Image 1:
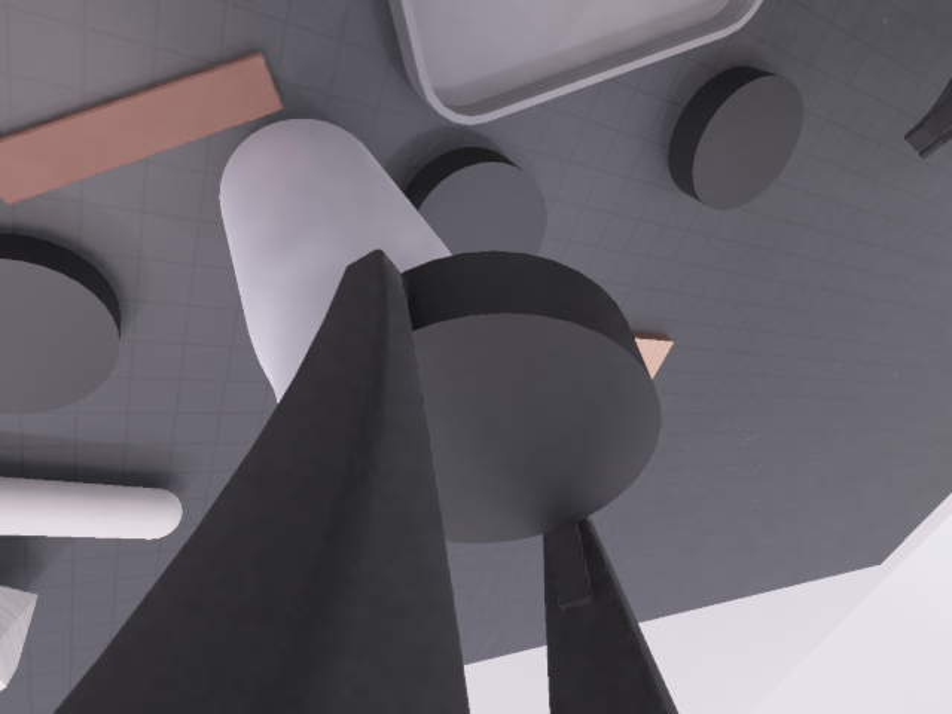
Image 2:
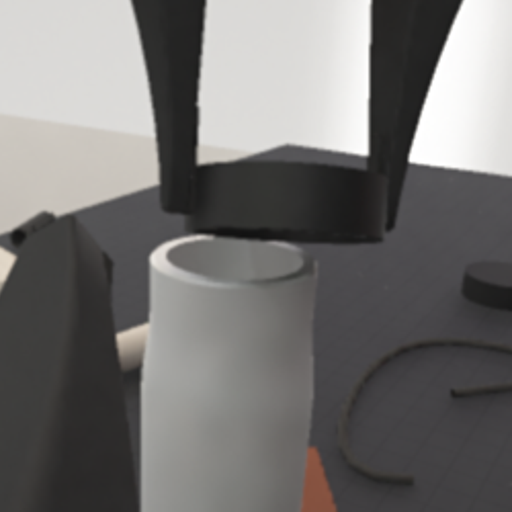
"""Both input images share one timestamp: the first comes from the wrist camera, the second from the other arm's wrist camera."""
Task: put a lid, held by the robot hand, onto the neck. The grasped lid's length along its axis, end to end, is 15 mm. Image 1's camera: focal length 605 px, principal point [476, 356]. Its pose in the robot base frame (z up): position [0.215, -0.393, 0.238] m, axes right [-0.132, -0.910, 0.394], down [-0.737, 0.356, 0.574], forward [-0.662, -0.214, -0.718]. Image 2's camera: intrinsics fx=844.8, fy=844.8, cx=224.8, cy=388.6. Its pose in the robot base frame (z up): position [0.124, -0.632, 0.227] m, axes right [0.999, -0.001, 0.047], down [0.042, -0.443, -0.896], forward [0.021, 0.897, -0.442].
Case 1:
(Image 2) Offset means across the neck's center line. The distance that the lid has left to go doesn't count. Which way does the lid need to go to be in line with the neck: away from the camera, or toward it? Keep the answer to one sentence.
It needs to go away from the camera.
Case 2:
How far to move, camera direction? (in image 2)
11.8 mm away from the camera.
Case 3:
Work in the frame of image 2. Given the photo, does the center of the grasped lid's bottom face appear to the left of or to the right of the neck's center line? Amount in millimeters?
Right, 12.8 mm
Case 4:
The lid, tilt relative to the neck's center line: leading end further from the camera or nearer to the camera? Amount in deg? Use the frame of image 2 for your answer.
Nearer, 19°
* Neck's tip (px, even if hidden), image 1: [413, 417]
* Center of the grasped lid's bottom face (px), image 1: [484, 380]
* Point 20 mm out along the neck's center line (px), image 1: [450, 493]
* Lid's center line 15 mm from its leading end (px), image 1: [492, 446]
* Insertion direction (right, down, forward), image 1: [-0.39, -0.57, 0.72]
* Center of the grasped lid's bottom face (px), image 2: [283, 236]
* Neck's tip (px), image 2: [234, 257]
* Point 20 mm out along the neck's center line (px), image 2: [238, 186]
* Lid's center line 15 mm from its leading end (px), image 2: [286, 178]
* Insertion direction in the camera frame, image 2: [-0.05, 0.90, 0.44]
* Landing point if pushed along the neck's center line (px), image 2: [280, 273]
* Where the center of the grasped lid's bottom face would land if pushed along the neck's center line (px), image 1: [462, 348]
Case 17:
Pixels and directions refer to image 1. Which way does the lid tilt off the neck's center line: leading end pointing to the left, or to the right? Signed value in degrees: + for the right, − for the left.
19
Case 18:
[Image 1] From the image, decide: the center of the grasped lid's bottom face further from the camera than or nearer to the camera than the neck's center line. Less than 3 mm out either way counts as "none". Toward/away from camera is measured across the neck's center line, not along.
Nearer
